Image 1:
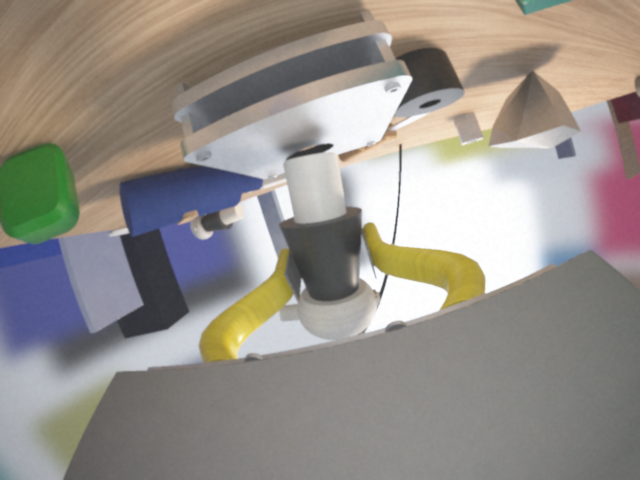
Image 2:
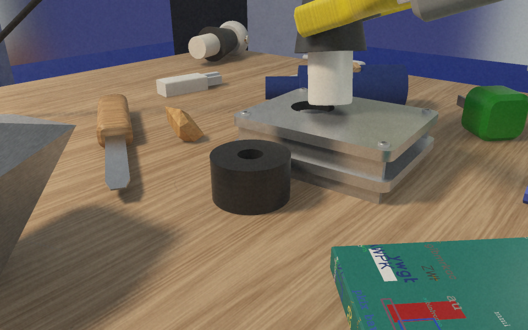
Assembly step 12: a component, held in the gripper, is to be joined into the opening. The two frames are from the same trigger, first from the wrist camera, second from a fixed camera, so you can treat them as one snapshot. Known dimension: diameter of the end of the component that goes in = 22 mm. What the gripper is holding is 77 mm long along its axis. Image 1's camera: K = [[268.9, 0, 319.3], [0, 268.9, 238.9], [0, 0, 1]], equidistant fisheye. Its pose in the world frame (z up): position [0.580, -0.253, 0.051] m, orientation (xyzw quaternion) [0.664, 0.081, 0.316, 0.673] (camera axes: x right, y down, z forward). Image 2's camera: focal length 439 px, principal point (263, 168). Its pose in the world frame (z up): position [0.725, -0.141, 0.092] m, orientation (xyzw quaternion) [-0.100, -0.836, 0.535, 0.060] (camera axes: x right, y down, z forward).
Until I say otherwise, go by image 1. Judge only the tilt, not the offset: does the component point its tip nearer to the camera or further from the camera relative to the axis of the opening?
Nearer

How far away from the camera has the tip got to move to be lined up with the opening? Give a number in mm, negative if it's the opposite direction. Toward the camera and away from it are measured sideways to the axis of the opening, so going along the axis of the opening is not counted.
+10

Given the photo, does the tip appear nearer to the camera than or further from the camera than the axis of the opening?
Nearer

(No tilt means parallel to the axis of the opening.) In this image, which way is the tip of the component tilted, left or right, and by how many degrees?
Right, 8 degrees

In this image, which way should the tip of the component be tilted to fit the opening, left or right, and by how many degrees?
Left, 8 degrees

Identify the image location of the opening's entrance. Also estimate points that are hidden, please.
(309, 152)

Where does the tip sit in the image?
(309, 156)

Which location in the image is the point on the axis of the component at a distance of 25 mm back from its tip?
(320, 215)

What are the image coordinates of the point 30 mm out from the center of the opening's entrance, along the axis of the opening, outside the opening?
(331, 216)

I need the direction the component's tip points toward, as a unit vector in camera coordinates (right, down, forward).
[-0.18, -0.95, -0.26]

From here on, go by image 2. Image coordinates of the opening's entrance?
(312, 106)

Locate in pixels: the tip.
(330, 103)

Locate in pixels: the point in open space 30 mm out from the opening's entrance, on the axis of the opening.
(315, 47)

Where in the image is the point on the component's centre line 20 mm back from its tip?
(330, 62)

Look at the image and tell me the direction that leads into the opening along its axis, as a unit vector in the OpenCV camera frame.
[0.01, 0.91, 0.42]

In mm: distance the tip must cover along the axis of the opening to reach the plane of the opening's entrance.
4 mm

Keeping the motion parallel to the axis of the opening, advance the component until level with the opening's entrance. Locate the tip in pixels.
(329, 110)

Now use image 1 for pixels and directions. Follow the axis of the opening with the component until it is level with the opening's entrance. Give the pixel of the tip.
(306, 148)

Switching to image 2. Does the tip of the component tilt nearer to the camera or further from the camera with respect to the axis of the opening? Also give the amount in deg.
11 degrees nearer

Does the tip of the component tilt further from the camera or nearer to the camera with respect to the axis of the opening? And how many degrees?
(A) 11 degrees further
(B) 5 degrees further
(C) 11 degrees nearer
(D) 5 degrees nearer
C
